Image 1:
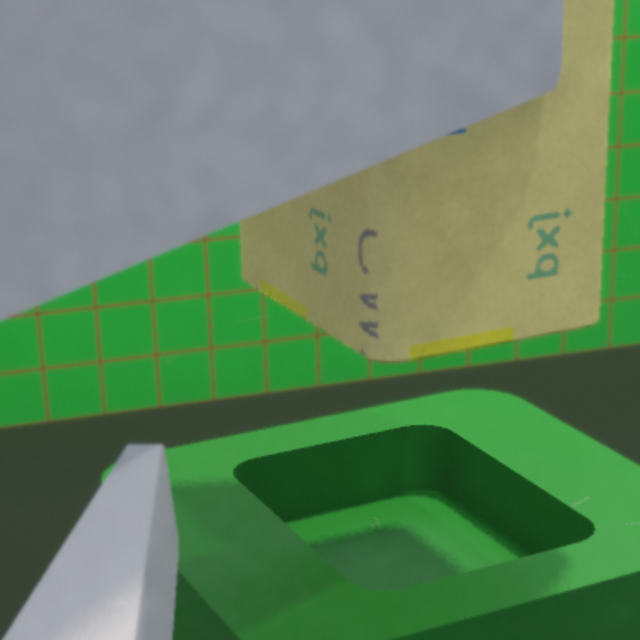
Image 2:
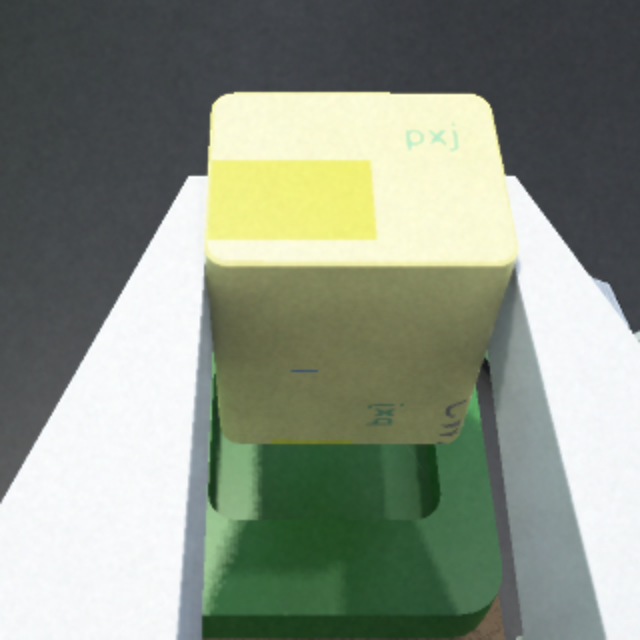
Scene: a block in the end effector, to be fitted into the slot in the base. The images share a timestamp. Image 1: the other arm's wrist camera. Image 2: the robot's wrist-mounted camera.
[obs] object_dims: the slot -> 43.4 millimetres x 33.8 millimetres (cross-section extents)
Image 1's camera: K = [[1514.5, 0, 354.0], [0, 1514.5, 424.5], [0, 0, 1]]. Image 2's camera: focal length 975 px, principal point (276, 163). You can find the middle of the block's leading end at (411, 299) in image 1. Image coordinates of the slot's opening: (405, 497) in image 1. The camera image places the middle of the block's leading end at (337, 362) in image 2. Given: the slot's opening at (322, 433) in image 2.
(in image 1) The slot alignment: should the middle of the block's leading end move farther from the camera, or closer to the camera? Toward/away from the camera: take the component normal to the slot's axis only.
farther
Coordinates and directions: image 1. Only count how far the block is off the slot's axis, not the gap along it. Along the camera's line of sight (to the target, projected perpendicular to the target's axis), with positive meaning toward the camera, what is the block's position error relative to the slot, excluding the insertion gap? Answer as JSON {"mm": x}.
{"mm": 1.4}
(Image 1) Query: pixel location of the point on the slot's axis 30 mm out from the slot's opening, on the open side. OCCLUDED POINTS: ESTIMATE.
(404, 274)
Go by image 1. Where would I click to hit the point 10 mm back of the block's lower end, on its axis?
(411, 219)
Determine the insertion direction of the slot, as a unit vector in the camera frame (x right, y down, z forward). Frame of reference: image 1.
[0.02, 0.93, 0.37]
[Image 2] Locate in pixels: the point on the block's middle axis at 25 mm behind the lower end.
(345, 281)
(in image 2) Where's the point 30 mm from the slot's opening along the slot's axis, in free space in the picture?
(328, 354)
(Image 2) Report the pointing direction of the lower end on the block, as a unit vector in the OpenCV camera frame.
[0.00, 0.65, 0.76]
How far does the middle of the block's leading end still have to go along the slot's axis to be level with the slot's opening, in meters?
0.0272 m
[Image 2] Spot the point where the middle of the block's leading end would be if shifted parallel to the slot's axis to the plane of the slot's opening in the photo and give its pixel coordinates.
(330, 432)
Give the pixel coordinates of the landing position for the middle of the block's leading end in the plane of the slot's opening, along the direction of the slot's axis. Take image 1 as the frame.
(412, 502)
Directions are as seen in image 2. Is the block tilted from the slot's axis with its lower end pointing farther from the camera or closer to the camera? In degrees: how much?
0.0°
